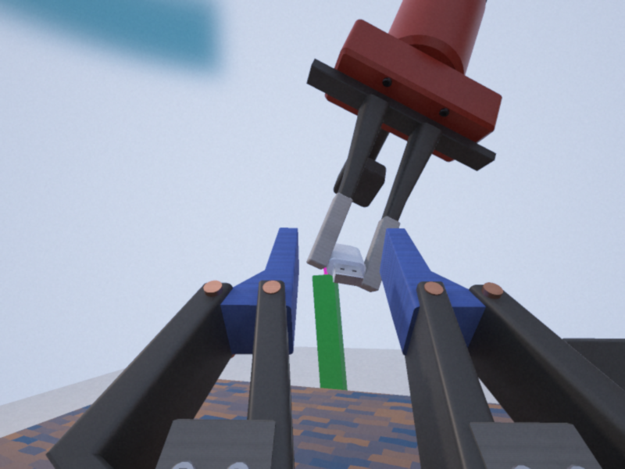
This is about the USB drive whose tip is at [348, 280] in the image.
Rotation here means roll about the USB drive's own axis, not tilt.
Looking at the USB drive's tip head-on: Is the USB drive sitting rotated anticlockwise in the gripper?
yes
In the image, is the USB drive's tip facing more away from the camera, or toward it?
toward
